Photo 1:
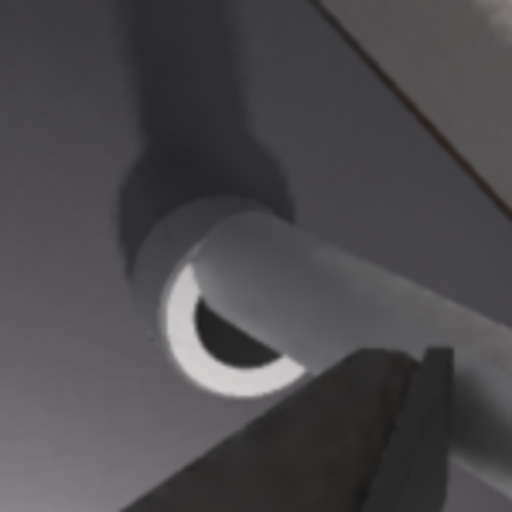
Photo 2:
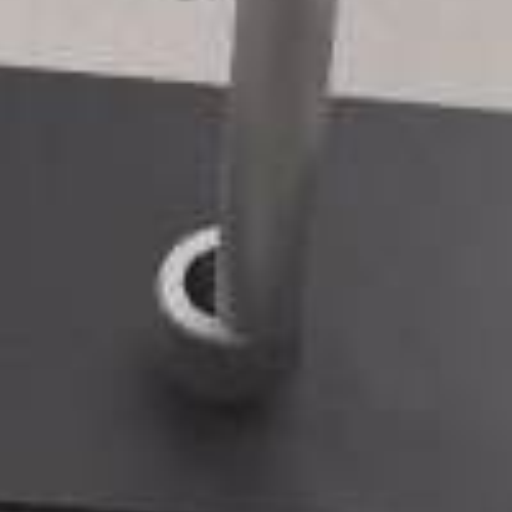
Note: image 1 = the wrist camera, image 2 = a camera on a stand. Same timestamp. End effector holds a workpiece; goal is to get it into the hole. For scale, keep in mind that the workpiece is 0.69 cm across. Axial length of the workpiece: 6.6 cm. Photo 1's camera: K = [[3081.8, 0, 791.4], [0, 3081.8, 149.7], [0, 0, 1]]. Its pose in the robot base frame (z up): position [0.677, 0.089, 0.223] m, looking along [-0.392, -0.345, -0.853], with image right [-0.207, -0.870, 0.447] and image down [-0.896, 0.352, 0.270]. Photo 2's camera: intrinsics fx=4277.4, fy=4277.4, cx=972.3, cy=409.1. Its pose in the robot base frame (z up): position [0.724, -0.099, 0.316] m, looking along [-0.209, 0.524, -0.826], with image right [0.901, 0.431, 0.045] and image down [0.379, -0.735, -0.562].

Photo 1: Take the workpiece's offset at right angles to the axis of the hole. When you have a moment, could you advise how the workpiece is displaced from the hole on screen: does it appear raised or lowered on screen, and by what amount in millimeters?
Raised, 3.2 mm
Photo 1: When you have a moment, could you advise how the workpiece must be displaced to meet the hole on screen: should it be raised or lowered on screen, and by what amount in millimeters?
Lowered, 3.2 mm
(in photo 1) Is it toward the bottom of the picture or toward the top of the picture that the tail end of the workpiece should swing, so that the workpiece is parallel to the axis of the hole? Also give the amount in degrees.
down, 6.0°
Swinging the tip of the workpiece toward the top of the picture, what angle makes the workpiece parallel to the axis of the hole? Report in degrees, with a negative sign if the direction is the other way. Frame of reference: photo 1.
6.0
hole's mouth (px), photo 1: [250, 314]
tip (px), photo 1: [250, 267]
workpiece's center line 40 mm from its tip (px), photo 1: [459, 382]
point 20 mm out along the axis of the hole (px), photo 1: [337, 407]
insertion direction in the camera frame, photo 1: [-0.40, -0.21, 0.89]
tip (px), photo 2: [259, 301]
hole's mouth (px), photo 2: [230, 281]
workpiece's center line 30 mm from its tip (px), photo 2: [278, 89]
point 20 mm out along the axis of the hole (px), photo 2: [225, 122]
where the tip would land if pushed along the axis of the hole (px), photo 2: [259, 305]
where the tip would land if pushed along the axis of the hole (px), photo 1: [248, 265]
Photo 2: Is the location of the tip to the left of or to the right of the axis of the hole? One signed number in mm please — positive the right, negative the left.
2.2
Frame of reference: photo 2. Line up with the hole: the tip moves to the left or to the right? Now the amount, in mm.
left, 2.2 mm
